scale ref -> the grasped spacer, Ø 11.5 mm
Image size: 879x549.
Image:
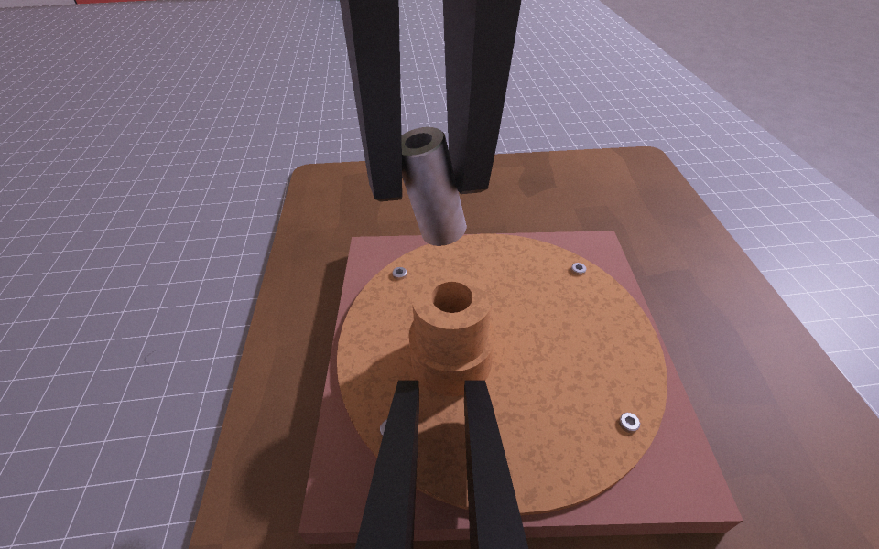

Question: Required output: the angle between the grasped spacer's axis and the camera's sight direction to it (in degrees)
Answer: 50 deg
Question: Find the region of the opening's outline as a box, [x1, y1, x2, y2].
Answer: [431, 281, 472, 312]
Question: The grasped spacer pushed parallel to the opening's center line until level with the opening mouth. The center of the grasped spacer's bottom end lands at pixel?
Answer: [444, 296]
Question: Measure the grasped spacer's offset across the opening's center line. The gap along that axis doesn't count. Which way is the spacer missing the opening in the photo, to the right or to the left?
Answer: It's missing it to the left.
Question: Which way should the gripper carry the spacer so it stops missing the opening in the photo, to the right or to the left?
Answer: It should carry it to the right.
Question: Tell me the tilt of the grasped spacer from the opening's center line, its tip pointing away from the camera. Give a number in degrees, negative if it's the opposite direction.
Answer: 1
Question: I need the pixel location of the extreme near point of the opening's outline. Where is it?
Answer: [452, 312]
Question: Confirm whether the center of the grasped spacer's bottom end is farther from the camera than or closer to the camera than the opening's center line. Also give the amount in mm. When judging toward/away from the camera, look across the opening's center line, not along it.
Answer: Farther, 0.2 mm
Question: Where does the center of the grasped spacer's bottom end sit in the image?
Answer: [443, 229]
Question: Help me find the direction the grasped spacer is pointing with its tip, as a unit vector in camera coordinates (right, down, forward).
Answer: [0.21, 0.68, 0.70]
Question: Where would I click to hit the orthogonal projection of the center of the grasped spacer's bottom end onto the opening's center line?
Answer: [452, 230]
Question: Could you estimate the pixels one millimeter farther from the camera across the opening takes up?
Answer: 2.6
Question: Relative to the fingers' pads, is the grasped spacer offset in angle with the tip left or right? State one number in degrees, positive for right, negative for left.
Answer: 16
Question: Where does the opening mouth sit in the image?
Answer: [452, 296]
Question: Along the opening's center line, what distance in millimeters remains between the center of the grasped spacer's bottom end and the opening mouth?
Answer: 25.4 mm
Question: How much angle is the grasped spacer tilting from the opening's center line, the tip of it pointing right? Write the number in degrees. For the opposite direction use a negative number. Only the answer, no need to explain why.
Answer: 12
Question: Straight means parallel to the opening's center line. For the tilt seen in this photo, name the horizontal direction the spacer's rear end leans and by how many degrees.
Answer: Left, 12°
